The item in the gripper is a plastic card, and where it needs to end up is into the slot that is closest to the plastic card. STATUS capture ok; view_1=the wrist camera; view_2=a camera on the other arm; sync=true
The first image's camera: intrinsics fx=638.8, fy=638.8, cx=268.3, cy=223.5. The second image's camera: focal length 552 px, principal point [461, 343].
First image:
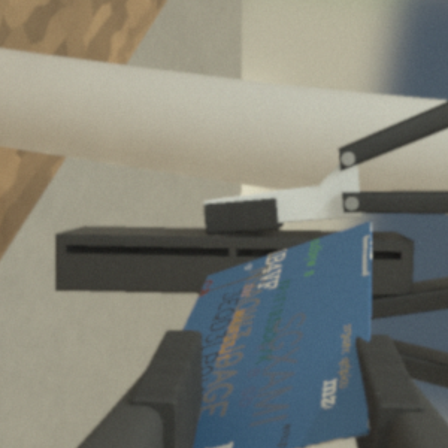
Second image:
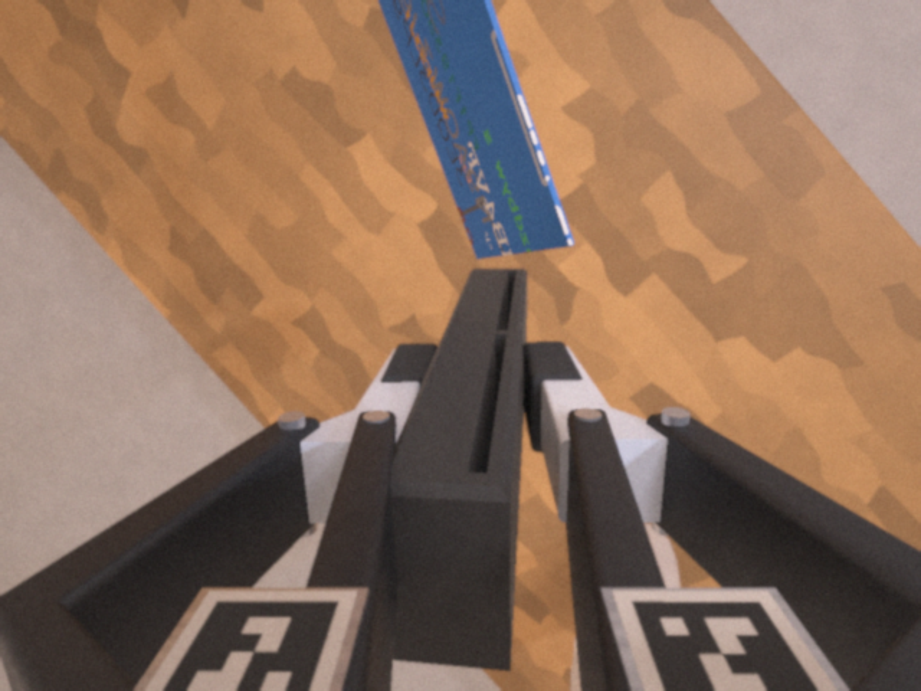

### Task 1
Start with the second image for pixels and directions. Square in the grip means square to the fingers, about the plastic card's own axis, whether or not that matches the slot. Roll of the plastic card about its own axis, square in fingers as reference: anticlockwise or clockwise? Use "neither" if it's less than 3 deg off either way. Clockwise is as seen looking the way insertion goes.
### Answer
anticlockwise
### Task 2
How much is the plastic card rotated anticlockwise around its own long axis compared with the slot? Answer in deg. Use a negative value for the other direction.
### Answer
24
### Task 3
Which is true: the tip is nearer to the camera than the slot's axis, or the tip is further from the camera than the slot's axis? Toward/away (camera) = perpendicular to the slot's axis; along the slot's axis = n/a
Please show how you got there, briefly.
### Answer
Tip at [514, 253], slot at [492, 386]
Gap along the axis ≈ 23.6 mm
Pushed straight in, it lands at [514, 363]
Its miss has a component of 23.3 px further from the camera
Scale that way ≈ 2.14 px/mm
Offset = 23.3 / 2.14 = 10.9 mm
Answer: further
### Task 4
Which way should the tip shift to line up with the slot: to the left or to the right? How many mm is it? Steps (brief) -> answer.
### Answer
Tip at [514, 253], slot at [492, 386]
Gap along the axis ≈ 23.6 mm
Pushed straight in, it lands at [514, 363]
Its miss has a component of 22.4 px to the right
Scale that way ≈ 4.93 px/mm
Offset = 22.4 / 4.93 = 4.5 mm
Answer: 4.5 mm left
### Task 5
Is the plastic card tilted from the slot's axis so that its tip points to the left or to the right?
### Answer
right
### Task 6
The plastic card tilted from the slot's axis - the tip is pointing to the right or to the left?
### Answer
right
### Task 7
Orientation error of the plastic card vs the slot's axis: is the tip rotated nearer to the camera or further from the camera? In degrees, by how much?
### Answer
9 deg nearer
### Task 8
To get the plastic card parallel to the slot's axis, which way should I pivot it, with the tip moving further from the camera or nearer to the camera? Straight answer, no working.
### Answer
further
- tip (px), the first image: [286, 250]
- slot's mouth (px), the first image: [318, 254]
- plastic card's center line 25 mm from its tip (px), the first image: [275, 292]
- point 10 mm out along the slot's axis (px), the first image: [320, 257]
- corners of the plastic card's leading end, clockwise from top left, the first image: [212, 274], [366, 222], [367, 224], [213, 276]
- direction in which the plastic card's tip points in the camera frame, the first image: [0.15, -0.42, 0.90]
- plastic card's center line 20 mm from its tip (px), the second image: [477, 154]
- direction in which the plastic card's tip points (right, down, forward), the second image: [0.36, 0.91, 0.19]
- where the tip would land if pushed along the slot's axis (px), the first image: [286, 242]
